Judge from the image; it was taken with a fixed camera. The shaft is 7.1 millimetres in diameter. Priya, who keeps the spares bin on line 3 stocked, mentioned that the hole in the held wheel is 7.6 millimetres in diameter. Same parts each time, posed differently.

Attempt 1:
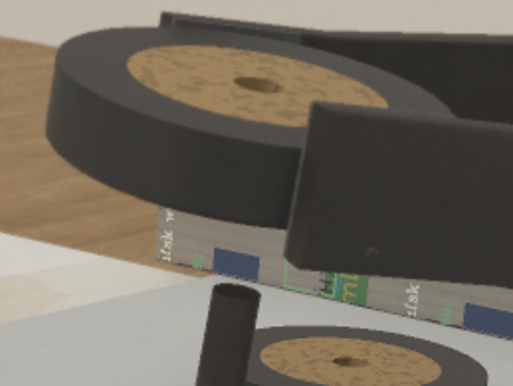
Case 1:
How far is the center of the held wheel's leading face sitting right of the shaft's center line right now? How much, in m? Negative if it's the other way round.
-0.0021

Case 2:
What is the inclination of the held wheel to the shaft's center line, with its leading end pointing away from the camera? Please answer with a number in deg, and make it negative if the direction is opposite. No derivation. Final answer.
+3

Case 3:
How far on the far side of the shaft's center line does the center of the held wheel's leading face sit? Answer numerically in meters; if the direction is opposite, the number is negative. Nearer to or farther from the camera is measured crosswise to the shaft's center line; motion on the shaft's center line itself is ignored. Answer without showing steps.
+0.0036

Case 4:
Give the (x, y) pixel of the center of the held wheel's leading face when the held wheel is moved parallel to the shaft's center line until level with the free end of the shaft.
(223, 281)

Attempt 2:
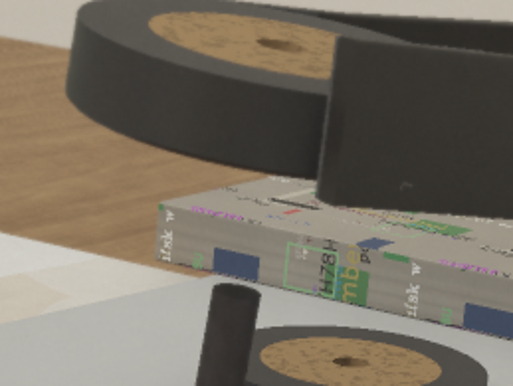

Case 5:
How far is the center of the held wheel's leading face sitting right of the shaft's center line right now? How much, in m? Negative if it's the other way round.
+0.0001

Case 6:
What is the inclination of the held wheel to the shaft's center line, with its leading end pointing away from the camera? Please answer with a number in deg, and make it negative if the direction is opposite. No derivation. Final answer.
0

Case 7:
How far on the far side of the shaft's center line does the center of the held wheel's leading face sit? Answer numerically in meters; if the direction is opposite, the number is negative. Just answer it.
-0.0001

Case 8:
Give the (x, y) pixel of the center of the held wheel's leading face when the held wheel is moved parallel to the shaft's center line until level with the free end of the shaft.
(237, 291)

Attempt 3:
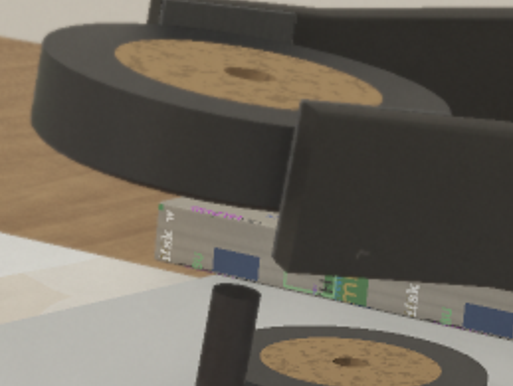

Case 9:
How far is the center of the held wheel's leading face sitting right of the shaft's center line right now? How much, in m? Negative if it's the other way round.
-0.0036

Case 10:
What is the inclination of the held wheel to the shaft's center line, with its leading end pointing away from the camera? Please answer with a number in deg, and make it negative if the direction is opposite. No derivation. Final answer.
0

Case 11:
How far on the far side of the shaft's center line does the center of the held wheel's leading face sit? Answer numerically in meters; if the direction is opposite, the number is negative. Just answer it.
-0.0031

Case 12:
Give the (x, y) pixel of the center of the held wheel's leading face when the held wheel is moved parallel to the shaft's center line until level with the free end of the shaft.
(210, 293)

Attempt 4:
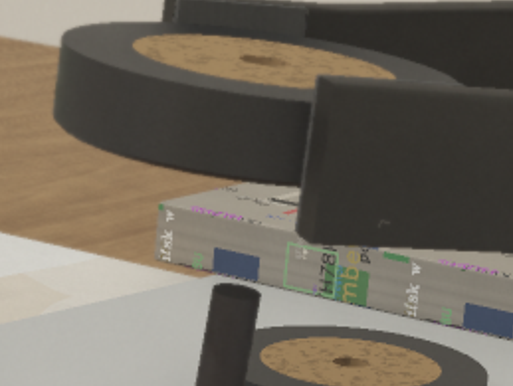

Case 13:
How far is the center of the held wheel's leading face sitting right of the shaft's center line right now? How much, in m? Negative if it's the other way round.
-0.0013

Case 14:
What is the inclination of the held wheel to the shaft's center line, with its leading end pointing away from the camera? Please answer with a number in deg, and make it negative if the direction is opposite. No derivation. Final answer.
-2

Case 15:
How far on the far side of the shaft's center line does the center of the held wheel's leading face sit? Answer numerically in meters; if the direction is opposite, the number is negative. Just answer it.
+0.0031

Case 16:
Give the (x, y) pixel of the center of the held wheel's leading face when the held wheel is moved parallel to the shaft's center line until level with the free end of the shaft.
(229, 283)

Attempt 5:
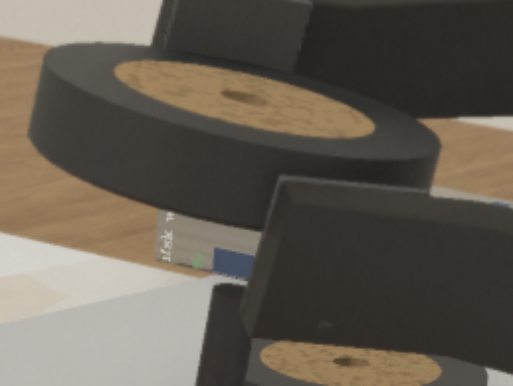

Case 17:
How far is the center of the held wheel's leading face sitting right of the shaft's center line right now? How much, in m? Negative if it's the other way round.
-0.0042

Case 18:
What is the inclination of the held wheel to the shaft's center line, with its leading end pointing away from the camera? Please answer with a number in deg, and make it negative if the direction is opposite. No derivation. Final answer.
-1

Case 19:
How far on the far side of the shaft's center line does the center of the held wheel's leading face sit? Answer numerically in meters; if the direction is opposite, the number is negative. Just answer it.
+0.0010

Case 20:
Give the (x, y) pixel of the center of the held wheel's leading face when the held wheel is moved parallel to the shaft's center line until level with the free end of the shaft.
(208, 284)

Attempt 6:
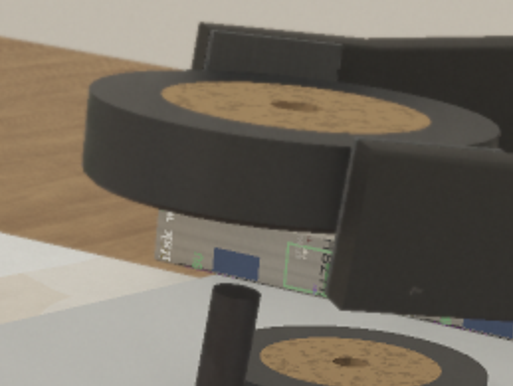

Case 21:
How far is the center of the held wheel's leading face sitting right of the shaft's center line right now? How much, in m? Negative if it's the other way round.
+0.0045

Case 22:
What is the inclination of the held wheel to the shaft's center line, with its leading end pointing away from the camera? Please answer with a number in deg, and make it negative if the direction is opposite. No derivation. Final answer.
-3

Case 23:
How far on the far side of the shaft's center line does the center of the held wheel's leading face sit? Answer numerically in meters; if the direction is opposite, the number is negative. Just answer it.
-0.0051

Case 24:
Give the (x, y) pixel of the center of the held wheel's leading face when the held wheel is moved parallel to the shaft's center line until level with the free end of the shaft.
(266, 307)
